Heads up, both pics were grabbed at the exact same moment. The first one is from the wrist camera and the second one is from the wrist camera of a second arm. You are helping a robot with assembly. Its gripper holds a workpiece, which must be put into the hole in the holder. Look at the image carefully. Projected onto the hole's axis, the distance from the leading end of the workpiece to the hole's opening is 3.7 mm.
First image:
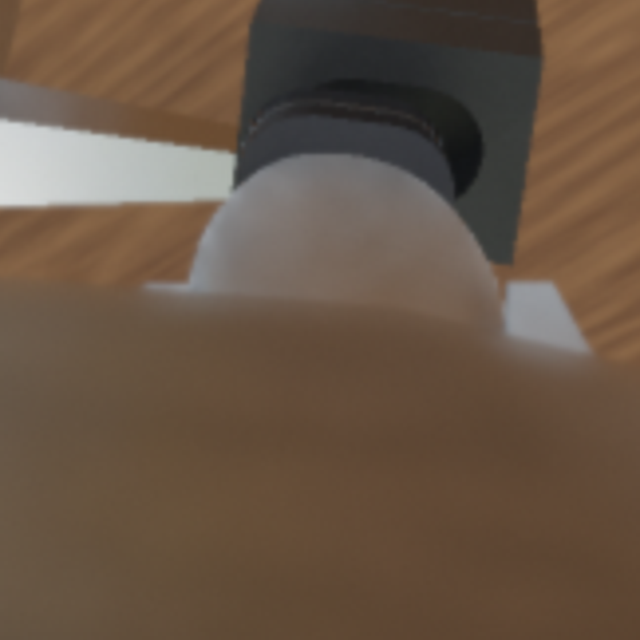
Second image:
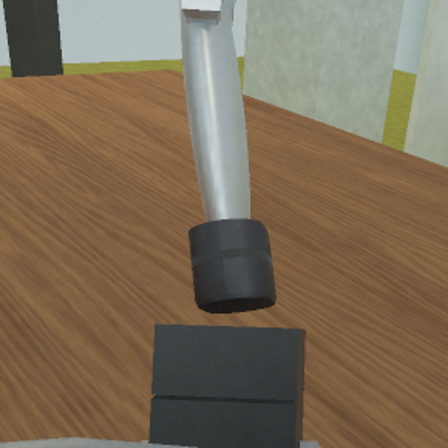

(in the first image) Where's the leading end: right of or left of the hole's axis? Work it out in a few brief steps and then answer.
Leading end at [344, 155], hole at [383, 145]
Gap along the axis ≈ 3.7 mm
Pushed straight in, it lands at [347, 141]
Its miss has a component of 36.9 px left
Scale that way ≈ 9.83 px/mm
Offset = 36.9 / 9.83 = 3.8 mm
=> left

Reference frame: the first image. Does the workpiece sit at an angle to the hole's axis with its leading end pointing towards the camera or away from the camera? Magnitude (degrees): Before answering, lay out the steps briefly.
If it were straight, the workpiece would be seen about 23° from end-on
It's seen about 14° from end-on
Its tail end leans 23 - 14 = 9° towards the camera, so its leading end points away from the camera
=> away, 9°

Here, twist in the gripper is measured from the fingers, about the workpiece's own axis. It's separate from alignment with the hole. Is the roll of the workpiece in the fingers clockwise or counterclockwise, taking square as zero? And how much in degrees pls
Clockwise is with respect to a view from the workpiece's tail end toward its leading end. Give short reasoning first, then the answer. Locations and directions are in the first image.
Across its leading end, its midline runs from [250, 143] to [436, 168]
Square in the fingers, that would run from [248, 158] to [438, 153]
So it's rolled about 9° clockwise
=> clockwise, 9°

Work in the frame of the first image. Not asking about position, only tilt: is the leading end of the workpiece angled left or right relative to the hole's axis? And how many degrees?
left, 4°

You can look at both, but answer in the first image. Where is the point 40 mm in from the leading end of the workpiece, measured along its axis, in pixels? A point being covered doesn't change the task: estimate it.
[348, 288]

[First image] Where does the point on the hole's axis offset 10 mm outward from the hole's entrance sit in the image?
[377, 185]

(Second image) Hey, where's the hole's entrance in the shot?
[239, 327]

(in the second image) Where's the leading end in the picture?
[238, 305]

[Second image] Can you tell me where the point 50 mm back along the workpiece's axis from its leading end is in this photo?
[209, 46]

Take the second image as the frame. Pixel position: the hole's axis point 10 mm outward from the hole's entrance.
[242, 272]

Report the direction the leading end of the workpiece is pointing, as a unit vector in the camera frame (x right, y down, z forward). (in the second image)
[0.12, 0.98, -0.17]

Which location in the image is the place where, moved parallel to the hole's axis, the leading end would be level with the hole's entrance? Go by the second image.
[237, 327]

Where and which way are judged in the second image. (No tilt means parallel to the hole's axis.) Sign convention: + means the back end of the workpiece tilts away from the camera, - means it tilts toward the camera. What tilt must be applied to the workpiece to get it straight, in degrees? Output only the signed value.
-5

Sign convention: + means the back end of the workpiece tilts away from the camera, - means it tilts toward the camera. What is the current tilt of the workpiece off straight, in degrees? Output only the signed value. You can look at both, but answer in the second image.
+5
